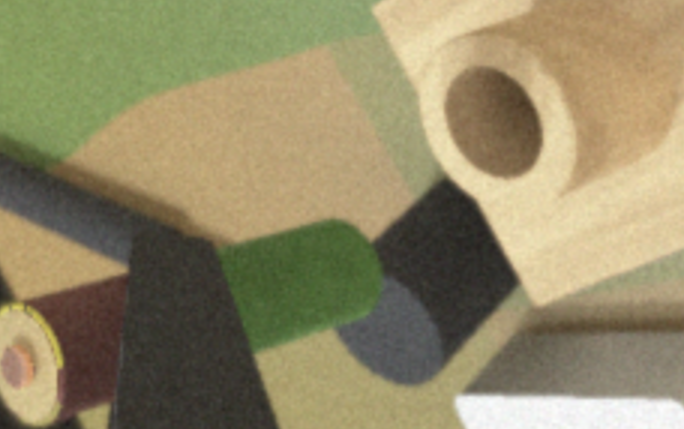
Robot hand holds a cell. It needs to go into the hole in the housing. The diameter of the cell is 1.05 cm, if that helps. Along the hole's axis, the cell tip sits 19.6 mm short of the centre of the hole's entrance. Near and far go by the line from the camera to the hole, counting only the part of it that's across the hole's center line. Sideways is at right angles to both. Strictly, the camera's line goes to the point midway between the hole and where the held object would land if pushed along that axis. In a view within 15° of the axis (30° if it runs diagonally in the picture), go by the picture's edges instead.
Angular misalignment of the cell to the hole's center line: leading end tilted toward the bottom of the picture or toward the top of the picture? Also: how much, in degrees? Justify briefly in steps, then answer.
Leading end at (344, 267)
30 mm back along its center line: (138, 330)
If it were straight, that would be at (132, 363)
The difference has a component of 28.7 px toward the top of the picture
At about 11.3 px/mm, that's 28.7 / 11.3 = 2.5 mm
Its back end leans asin(2.5 / 30) = 5° that way, so its leading end points toward the bottom of the picture
=> 5° down

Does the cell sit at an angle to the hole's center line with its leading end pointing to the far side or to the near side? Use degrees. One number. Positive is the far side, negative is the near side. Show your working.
If it were straight, the cell would be seen about 47° from end-on
It's seen about 42° from end-on
Its back end leans 47 - 42 = 5° to the near side, so its leading end points to the far side
=> 5

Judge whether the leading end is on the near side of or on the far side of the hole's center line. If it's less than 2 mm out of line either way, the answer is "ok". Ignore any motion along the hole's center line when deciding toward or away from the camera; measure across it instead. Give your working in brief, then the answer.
Leading end at (344, 267), hole at (492, 122)
Gap along the axis ≈ 19.6 mm
Pushed straight in, it lands at (459, 215)
Its miss has a component of 71.4 px to the far side
Scale that way ≈ 6.86 px/mm
Offset = 71.4 / 6.86 = 10.4 mm
=> Far side

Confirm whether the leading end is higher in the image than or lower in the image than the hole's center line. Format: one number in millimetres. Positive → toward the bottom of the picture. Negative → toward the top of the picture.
7.7

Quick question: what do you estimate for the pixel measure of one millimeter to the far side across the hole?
7.1
